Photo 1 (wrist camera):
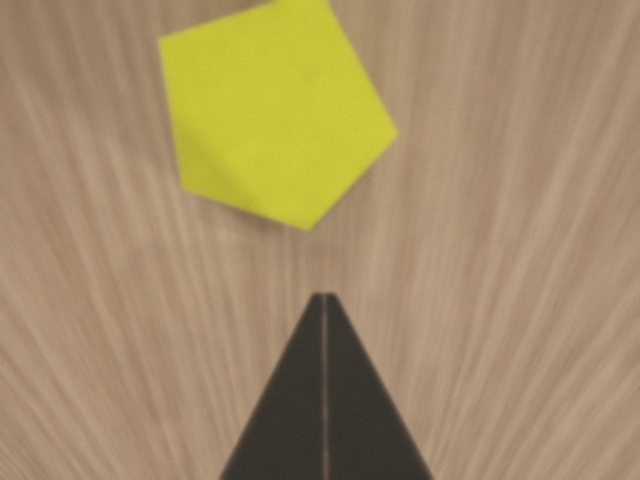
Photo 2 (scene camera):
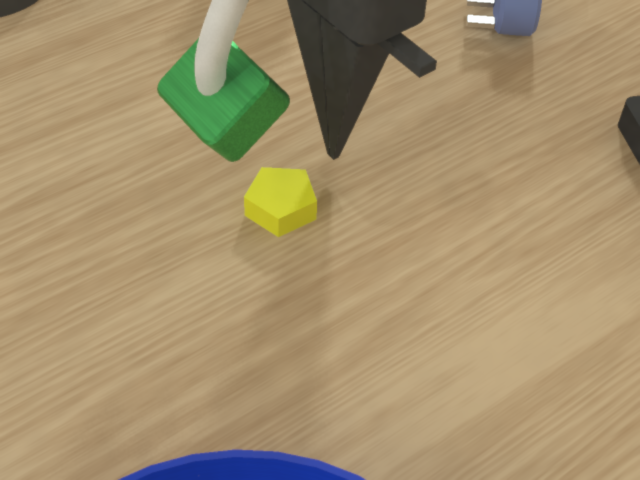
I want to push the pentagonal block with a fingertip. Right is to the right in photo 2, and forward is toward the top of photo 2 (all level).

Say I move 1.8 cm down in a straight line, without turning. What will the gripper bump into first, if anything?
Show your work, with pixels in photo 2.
Path of the gripper's tip: (333, 156) to (332, 179)
Height above the table: 1.0 cm to -0.8 cm
After 1.0 cm, a finger hits the table at (332, 173).
Answer: The table
